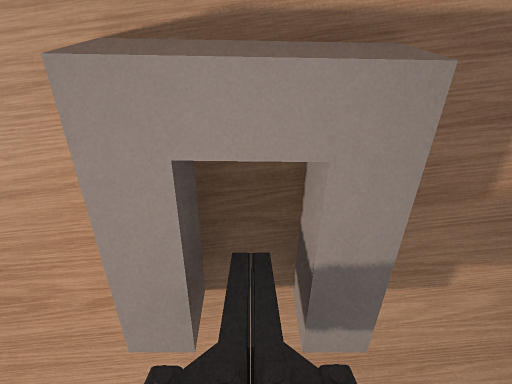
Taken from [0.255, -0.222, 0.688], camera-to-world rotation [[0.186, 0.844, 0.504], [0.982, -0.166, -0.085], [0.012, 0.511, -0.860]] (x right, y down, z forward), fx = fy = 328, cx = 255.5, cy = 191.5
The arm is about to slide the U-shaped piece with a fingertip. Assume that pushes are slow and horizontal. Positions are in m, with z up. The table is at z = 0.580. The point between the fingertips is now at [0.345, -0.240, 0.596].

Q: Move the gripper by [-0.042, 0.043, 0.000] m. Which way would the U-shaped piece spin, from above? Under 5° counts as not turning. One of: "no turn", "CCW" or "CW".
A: CCW
